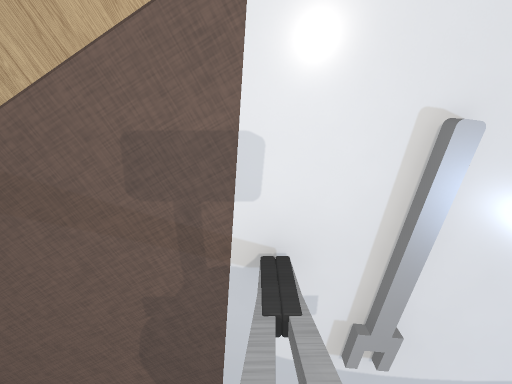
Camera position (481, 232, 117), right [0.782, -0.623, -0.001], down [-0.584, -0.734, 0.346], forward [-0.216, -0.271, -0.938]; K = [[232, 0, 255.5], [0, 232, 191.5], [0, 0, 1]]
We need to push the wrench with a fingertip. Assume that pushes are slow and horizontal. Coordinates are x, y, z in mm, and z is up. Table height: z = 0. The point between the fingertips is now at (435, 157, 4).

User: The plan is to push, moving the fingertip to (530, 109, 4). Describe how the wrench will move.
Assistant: It slides, and turns clockwise by about 25° (seen from above).

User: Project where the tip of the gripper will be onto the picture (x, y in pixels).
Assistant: (464, 232)
